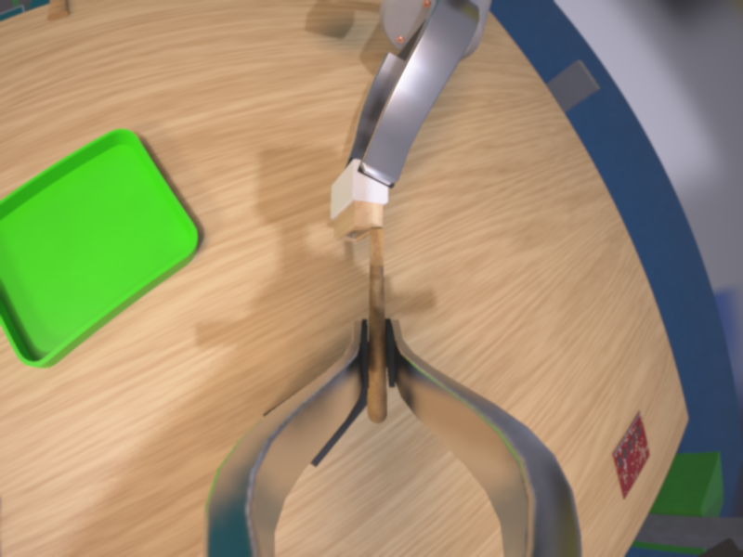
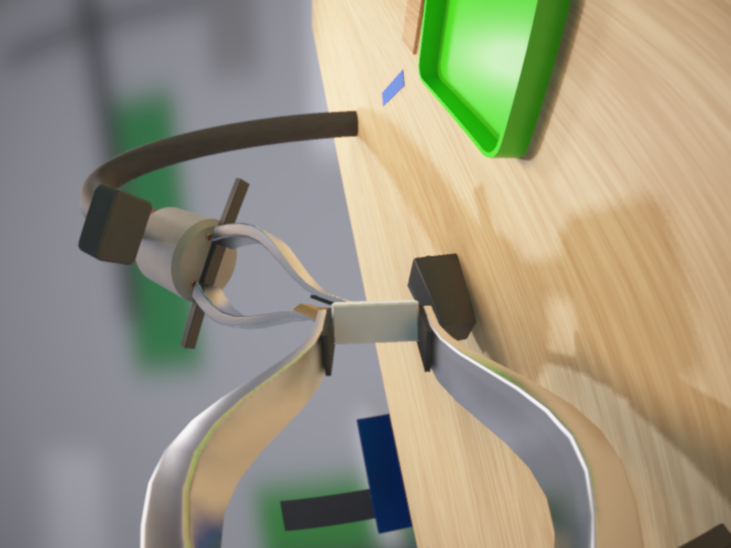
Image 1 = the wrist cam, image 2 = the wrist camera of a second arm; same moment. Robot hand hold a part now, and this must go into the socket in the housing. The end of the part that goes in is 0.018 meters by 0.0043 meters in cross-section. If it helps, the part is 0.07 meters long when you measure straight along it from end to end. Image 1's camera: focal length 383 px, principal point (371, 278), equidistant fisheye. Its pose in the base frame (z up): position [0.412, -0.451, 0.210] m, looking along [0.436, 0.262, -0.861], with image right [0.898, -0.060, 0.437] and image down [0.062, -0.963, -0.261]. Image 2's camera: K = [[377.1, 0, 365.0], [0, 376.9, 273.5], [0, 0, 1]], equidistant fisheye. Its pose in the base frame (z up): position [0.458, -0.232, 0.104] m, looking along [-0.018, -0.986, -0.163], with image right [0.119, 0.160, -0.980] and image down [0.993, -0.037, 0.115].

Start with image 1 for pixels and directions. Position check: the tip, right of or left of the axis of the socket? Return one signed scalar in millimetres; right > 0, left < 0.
7.4
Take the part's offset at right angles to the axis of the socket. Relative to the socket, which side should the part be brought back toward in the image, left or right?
Left
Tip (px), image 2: (309, 311)
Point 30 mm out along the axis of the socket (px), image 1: (355, 307)
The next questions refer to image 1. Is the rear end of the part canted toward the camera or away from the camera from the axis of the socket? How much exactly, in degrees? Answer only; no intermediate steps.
Away, 17 deg
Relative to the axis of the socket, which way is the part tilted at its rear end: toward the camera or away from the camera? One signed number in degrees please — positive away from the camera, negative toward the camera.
17
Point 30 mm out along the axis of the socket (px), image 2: (372, 310)
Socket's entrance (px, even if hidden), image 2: (374, 316)
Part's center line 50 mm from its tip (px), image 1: (377, 364)
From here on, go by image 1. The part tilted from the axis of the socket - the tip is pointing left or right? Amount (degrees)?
Left, 1 deg
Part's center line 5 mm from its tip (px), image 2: (313, 312)
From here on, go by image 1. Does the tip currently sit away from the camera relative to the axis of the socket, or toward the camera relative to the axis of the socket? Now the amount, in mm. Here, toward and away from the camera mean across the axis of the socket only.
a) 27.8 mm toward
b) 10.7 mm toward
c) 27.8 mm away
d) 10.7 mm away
a
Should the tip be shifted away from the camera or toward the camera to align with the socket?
Away
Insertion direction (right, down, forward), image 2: [0.00, -0.02, -1.00]
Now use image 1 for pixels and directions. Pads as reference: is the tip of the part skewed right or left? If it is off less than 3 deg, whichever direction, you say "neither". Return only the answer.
neither
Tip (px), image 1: (376, 227)
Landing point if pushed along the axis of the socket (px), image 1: (376, 216)
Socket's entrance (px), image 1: (356, 234)
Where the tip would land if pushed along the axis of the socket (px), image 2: (307, 312)
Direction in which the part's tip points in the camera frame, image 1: [-0.01, -0.98, -0.18]
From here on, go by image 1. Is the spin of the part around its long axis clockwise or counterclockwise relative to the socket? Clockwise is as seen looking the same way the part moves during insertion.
Counterclockwise
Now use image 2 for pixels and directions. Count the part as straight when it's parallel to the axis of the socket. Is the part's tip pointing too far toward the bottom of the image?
No
